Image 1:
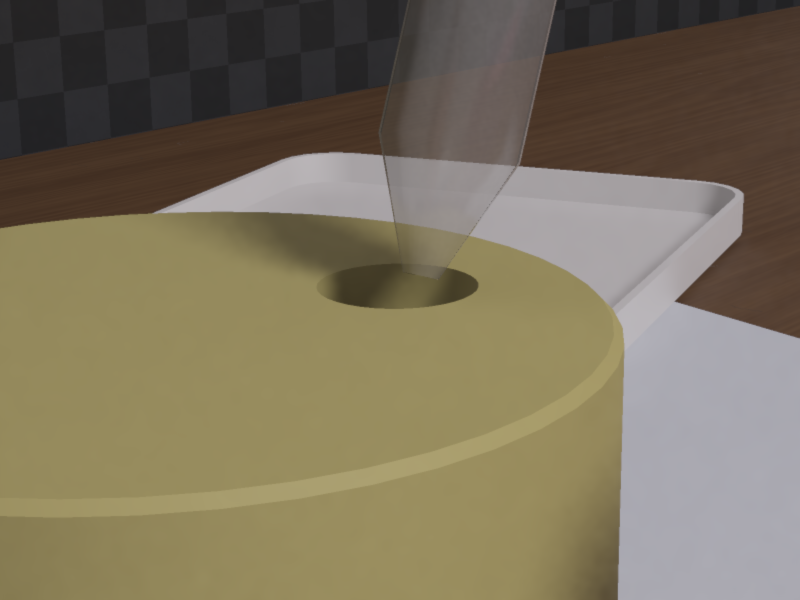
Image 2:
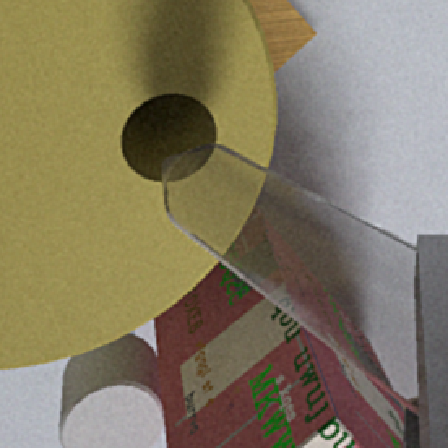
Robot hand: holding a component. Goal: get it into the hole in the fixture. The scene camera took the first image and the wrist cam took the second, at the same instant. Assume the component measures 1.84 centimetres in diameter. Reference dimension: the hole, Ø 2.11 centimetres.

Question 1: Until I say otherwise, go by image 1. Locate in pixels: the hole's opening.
[397, 285]
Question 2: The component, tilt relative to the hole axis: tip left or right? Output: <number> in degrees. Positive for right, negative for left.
-13.3
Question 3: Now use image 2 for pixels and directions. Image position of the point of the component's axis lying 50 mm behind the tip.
[298, 248]
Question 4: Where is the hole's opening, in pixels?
[169, 138]
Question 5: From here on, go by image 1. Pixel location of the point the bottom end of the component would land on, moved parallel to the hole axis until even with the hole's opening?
[420, 295]
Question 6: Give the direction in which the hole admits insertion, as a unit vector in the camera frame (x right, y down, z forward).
[0.01, 0.96, 0.29]
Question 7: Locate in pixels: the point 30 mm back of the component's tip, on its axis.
[472, 44]
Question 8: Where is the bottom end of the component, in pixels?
[420, 275]
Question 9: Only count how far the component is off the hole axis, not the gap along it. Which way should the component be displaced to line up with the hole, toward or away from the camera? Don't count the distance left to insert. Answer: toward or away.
away
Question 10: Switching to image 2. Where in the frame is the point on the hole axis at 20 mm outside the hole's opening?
[178, 180]
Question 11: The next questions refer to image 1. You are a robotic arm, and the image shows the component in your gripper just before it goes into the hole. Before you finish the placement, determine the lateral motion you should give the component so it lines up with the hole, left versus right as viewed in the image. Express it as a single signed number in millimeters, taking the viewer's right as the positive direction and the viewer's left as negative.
-3.0 mm
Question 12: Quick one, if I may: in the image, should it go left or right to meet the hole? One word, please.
left
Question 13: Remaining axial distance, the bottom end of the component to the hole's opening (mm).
2.5 mm
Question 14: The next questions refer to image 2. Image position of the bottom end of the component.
[171, 166]
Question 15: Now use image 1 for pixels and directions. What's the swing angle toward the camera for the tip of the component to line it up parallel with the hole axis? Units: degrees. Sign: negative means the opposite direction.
-17.0
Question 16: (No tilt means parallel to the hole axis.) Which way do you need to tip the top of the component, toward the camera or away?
toward
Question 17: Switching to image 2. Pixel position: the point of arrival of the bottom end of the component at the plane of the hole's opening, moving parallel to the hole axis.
[170, 161]
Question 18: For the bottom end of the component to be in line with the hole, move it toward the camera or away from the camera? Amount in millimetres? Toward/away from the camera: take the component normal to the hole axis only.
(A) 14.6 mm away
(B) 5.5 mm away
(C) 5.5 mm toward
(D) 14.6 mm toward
C
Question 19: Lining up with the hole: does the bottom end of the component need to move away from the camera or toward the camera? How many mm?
Toward, 5.5 mm
